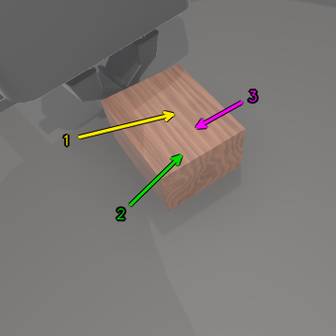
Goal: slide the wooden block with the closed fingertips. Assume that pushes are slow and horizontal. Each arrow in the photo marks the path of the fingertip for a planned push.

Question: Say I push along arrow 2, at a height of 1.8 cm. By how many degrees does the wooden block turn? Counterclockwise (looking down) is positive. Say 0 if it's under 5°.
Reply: 25
